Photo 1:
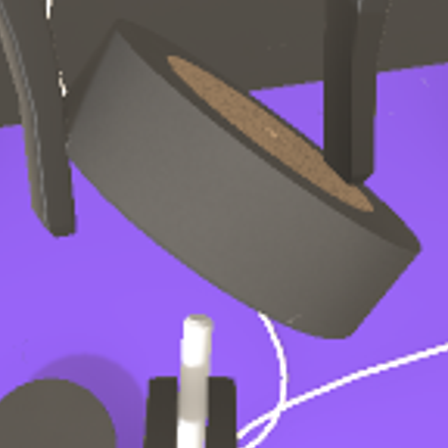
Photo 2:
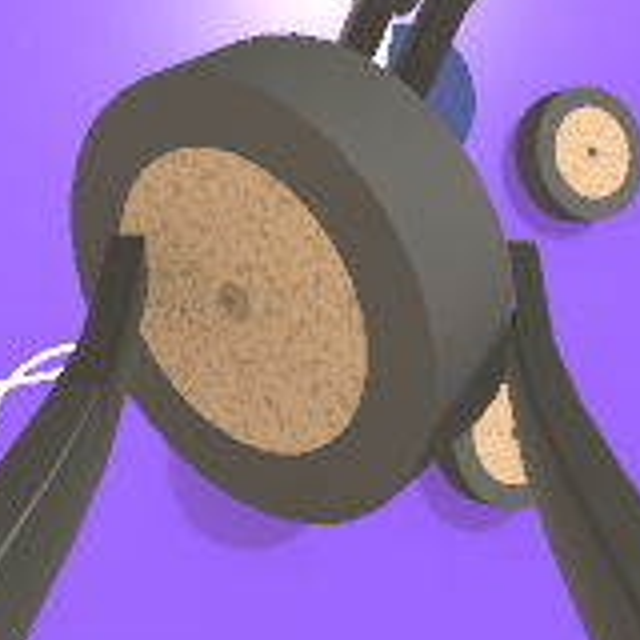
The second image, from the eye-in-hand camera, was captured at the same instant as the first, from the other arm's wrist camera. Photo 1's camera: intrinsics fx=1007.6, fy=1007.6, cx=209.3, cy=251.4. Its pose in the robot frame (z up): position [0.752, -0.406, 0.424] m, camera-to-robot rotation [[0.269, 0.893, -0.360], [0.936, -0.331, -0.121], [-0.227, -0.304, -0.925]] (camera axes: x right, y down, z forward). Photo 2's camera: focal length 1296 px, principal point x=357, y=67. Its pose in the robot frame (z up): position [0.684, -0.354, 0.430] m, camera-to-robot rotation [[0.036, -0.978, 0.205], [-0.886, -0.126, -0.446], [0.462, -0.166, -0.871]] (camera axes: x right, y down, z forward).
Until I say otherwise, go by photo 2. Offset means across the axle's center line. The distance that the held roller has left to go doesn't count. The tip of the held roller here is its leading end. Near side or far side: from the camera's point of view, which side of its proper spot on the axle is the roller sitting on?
Far side
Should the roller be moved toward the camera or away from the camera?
toward the camera
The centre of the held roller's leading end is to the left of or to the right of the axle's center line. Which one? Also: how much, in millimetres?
0.7 mm left
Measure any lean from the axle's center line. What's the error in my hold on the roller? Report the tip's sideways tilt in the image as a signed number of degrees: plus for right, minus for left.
32°
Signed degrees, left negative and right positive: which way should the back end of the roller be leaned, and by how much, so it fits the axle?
+32°
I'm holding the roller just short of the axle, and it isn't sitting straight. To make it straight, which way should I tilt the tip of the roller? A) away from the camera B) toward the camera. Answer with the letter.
B
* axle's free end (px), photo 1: x=198, y=317
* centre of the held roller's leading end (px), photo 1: x=205, y=221
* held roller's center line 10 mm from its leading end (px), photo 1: x=245, y=167
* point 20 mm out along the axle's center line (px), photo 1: x=207, y=189
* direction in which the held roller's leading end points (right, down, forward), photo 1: [-0.59, 0.77, 0.24]
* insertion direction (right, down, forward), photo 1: [-0.06, 0.94, 0.34]
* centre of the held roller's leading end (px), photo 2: x=325, y=247
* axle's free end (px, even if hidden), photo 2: x=349, y=160
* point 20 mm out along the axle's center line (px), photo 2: x=328, y=262
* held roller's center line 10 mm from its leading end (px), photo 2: x=271, y=280
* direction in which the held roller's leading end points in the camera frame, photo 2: [0.60, -0.28, 0.75]
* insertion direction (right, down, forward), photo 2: [0.12, -0.54, 0.84]
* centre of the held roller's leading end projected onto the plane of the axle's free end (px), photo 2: x=340, y=176
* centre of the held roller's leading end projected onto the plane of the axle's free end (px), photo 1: x=199, y=309
